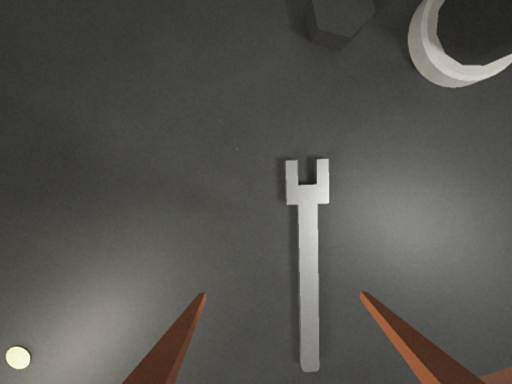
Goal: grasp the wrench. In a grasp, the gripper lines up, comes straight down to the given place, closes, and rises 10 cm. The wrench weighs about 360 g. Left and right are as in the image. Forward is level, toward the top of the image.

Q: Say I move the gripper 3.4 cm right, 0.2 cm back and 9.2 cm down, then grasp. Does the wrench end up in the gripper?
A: Yes.
